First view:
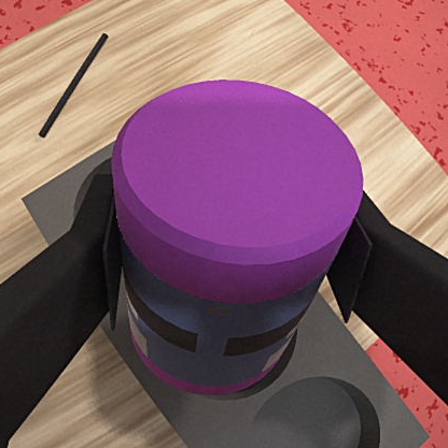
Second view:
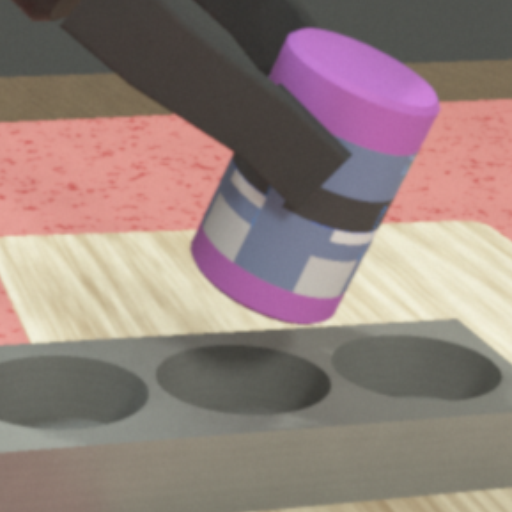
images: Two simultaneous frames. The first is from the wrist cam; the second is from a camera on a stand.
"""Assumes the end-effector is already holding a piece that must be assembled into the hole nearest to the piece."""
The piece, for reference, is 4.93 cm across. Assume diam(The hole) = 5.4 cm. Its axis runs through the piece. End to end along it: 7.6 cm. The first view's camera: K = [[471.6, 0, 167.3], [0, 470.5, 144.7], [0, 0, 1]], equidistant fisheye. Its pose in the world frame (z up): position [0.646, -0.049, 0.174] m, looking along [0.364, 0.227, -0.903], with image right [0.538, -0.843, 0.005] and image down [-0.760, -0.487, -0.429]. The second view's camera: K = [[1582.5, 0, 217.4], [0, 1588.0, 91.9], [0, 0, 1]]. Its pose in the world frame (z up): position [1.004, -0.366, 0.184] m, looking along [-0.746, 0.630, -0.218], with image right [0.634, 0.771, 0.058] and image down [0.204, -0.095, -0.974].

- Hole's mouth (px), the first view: [227, 330]
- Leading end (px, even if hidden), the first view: [209, 323]
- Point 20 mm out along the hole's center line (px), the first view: [234, 327]
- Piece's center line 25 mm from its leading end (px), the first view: [217, 284]
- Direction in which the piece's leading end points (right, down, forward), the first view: [-0.01, 0.73, 0.68]
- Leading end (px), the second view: [260, 281]
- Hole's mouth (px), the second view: [243, 378]
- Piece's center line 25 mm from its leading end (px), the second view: [294, 212]
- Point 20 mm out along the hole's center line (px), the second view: [247, 316]
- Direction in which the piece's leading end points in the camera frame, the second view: [-0.40, 0.86, 0.32]
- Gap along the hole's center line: 28.4 mm
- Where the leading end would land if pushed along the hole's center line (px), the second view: [255, 367]
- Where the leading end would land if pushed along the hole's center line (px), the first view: [202, 328]
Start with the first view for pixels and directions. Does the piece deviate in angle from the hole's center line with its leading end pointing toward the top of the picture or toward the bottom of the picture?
Down
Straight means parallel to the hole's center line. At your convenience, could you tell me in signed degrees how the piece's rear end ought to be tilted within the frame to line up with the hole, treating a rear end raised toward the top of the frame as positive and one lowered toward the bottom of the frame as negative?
-22°
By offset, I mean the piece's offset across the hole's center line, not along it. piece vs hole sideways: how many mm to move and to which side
9.3 mm, right
